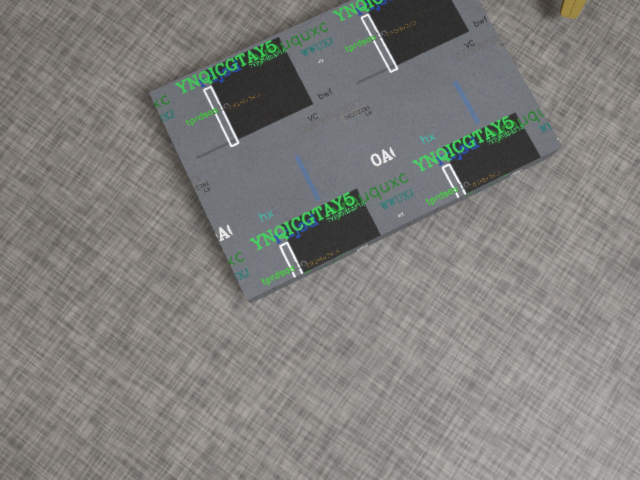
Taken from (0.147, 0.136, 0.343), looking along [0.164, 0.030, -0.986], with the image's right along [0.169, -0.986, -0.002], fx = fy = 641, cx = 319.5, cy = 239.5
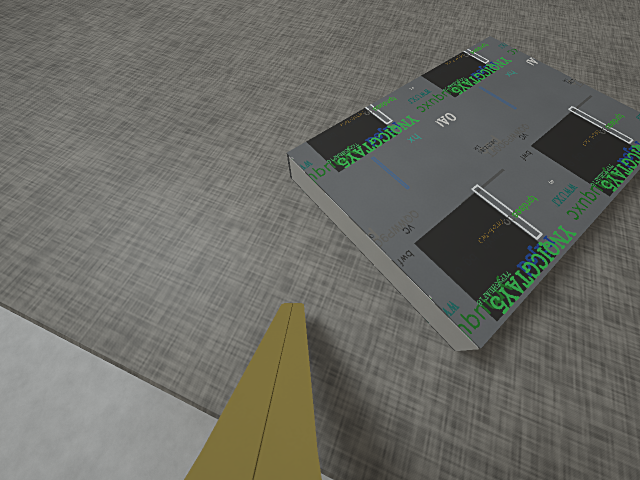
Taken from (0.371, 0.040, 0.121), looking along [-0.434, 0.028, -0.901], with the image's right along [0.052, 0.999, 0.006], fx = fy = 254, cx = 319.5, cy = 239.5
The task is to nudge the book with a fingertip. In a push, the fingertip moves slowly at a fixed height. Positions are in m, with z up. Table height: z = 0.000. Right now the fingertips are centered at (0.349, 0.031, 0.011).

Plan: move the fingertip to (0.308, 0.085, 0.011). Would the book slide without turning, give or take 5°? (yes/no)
yes

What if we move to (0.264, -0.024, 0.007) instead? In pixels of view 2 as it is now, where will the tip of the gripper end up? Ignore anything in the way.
(198, 164)

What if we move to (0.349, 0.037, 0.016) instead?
(306, 303)
